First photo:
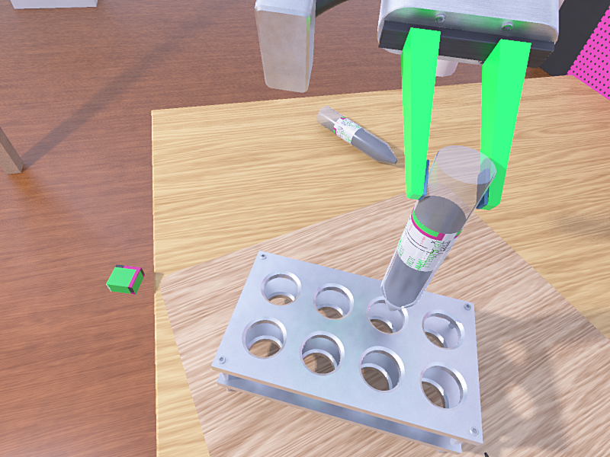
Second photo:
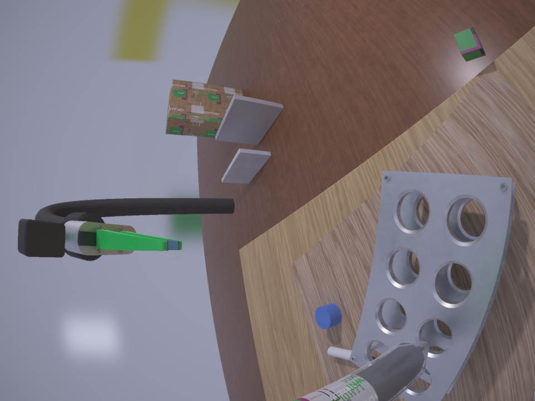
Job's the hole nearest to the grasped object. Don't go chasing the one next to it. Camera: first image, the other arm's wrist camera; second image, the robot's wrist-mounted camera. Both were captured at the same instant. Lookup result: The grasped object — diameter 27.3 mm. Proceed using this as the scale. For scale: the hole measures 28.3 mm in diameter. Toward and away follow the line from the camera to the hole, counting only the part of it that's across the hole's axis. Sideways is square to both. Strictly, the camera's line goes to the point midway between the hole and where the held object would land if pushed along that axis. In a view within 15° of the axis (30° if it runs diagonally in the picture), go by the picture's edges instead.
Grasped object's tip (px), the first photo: x=391, y=307
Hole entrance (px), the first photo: x=387, y=314
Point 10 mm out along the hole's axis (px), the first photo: x=390, y=308
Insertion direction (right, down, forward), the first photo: [-0.07, 0.65, 0.76]
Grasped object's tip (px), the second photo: x=425, y=346
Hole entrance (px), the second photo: x=433, y=338
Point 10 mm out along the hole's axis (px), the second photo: x=427, y=344
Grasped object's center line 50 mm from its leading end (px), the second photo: x=381, y=381
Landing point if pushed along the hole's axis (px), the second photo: x=433, y=338
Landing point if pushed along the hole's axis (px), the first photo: x=387, y=315
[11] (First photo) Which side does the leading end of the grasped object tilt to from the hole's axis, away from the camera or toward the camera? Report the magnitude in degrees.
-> 0°
